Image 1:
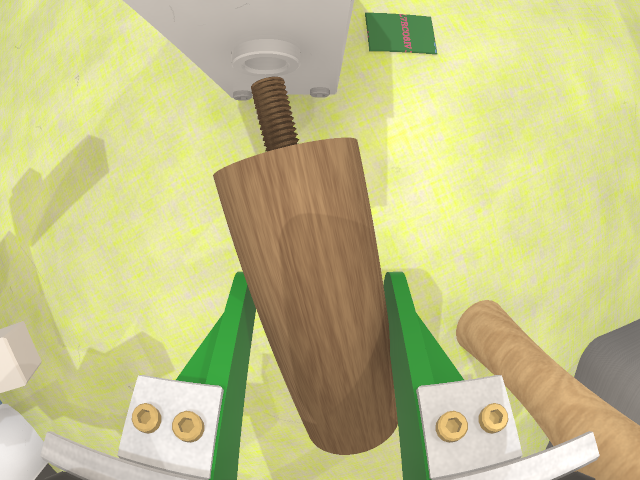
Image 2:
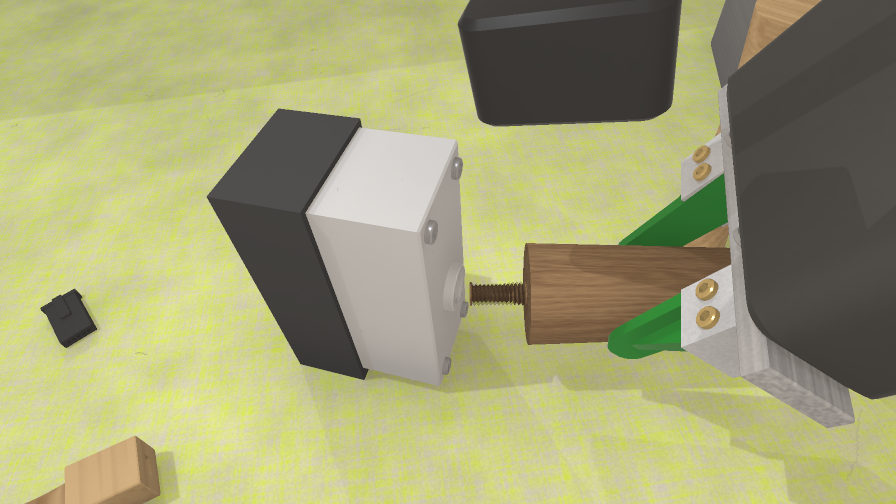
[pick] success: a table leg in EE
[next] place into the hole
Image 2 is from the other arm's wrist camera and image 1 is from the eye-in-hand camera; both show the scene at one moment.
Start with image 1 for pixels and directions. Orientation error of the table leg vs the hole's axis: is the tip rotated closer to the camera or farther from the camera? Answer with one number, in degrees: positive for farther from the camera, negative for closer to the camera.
3

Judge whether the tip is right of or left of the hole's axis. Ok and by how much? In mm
0 mm

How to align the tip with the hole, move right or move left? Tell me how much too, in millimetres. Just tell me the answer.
0 mm

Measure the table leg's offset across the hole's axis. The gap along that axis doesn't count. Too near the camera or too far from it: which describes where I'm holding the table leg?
Too far from it.

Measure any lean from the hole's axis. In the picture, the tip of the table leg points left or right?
left

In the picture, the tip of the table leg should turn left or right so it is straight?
right
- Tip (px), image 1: [267, 83]
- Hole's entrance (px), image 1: [265, 66]
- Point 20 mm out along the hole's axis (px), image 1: [264, 153]
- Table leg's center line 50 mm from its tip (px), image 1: [319, 295]
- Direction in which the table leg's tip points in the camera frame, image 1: [-0.24, -0.96, -0.16]
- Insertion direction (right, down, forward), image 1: [0.00, -0.98, -0.18]
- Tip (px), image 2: [469, 293]
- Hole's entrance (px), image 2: [459, 287]
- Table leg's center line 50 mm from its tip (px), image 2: [630, 292]
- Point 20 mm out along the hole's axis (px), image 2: [521, 300]
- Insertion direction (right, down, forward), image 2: [-0.96, -0.17, 0.24]
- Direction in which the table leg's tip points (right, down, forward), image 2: [-1.00, 0.01, 0.10]
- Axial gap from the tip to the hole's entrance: 3 mm
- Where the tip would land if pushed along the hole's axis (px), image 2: [459, 291]
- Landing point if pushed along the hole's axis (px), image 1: [267, 69]
